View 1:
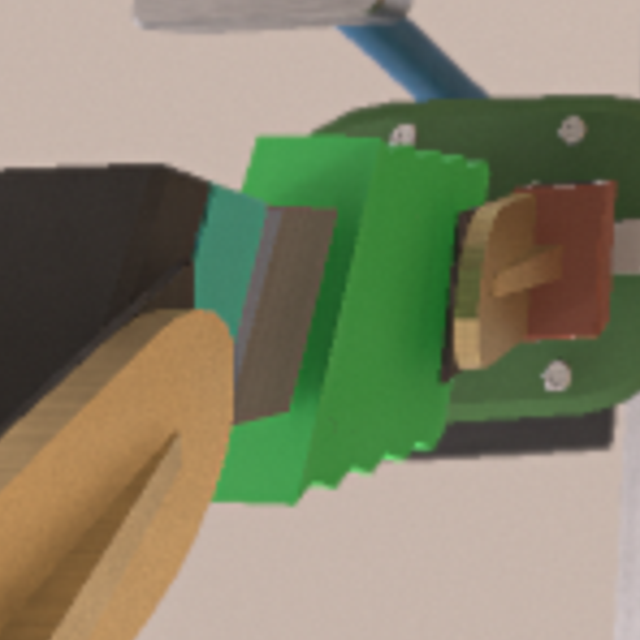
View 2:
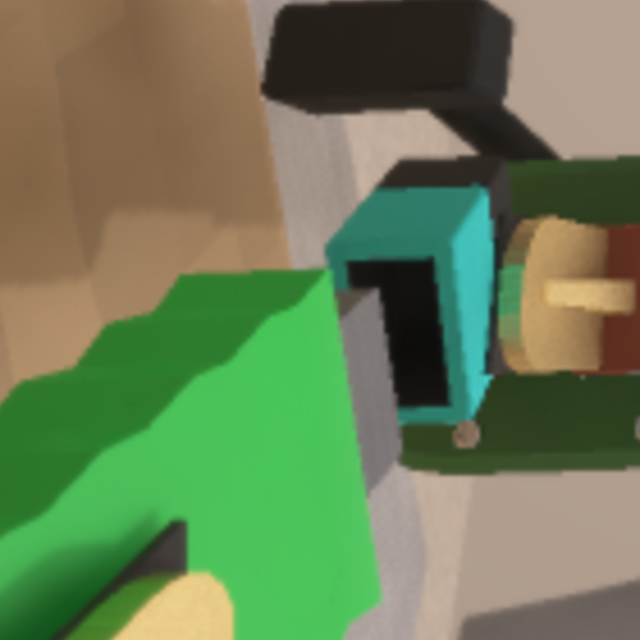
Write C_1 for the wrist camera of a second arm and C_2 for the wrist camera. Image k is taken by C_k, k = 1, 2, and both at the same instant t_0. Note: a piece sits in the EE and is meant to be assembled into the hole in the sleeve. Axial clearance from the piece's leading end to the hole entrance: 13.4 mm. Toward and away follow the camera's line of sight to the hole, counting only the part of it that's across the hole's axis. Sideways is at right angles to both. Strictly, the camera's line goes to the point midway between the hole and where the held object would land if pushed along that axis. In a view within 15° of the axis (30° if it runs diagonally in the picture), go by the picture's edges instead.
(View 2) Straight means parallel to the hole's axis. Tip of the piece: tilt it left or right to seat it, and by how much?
Left by 9°
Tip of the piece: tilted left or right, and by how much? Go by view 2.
Right by 9°
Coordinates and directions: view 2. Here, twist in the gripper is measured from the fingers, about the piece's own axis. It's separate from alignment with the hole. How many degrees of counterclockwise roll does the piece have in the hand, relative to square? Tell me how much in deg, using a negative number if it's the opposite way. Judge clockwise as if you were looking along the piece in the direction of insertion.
+4
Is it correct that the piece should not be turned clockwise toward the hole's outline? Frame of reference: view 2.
No
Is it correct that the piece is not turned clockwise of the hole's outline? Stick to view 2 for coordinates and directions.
Yes
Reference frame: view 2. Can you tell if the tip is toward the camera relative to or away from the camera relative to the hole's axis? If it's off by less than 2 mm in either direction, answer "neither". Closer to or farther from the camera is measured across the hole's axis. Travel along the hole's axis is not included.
Toward
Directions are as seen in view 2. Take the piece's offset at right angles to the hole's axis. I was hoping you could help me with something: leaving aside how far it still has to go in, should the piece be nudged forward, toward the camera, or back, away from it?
back
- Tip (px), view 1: (214, 309)
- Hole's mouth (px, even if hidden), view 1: (144, 359)
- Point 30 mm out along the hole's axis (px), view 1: (262, 363)
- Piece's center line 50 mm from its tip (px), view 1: (405, 294)
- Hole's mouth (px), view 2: (399, 334)
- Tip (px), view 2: (351, 369)
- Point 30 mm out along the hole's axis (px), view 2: (283, 516)
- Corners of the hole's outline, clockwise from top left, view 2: (348, 262), (432, 259), (448, 404), (367, 407)
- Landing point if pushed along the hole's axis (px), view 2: (397, 301)
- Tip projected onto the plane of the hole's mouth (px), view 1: (157, 301)
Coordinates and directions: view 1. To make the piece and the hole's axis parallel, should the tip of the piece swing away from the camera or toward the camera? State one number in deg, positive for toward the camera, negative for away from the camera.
+7
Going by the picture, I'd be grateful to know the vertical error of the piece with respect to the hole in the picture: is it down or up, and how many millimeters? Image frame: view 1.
Up, 5 mm
